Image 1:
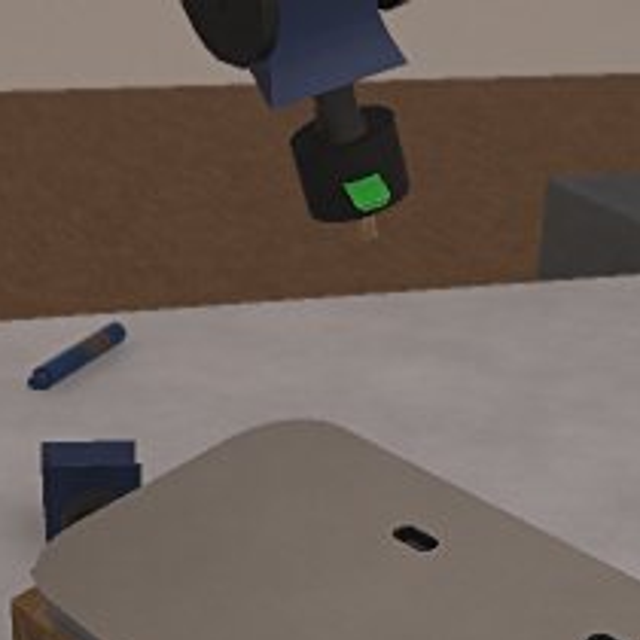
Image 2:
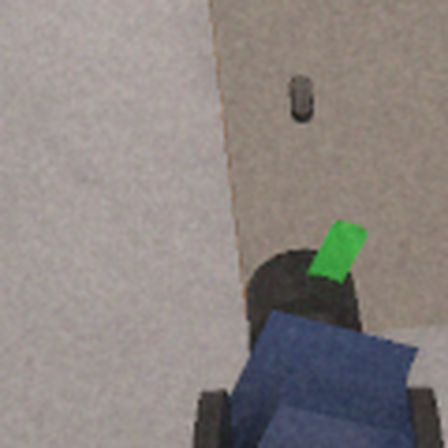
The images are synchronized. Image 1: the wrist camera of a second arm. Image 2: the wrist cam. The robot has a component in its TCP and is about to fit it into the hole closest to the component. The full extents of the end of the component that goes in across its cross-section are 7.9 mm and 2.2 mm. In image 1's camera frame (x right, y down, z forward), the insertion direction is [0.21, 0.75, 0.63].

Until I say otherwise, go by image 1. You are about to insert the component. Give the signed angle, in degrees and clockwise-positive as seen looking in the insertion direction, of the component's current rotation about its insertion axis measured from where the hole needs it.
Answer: +25°
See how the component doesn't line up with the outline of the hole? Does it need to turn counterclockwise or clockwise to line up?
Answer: counterclockwise
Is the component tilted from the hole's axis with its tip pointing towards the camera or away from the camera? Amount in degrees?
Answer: towards, 1°
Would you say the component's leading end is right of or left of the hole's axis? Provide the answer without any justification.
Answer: right
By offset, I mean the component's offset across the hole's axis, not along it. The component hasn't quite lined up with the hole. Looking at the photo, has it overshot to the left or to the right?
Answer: It has overshot to the right.
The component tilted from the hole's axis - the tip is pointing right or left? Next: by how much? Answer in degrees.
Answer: right, 3°
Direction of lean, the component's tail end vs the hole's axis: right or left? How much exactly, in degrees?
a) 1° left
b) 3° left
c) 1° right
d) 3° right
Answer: b
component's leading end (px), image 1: (367, 230)
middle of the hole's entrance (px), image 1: (415, 538)
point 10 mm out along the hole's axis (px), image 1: (405, 488)
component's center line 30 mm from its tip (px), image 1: (314, 26)
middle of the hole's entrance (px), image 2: (301, 100)
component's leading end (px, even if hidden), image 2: (298, 270)
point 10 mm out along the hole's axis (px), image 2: (303, 126)
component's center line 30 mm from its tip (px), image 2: (315, 422)
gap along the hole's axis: 54.5 mm
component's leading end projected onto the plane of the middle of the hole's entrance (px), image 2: (290, 95)
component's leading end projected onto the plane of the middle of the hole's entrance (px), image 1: (427, 535)
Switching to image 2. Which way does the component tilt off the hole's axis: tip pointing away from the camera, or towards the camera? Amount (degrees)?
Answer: towards, 2°
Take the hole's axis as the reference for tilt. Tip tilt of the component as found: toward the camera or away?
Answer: As found, the tip is tilted 2° toward the camera.
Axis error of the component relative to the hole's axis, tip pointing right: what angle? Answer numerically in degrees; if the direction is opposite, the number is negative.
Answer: -3
